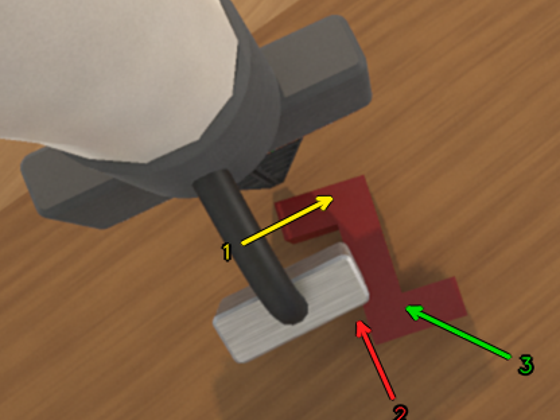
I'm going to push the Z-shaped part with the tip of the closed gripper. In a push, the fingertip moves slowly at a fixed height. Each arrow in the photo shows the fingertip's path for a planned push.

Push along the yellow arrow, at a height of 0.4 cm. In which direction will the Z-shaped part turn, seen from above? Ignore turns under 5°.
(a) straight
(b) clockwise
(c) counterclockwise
b
